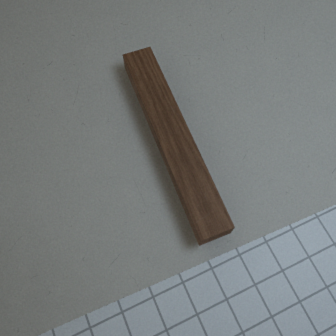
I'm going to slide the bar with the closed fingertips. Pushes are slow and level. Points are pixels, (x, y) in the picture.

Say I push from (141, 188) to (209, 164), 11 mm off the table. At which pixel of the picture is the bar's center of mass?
(172, 137)

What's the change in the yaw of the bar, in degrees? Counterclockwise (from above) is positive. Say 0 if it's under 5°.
24
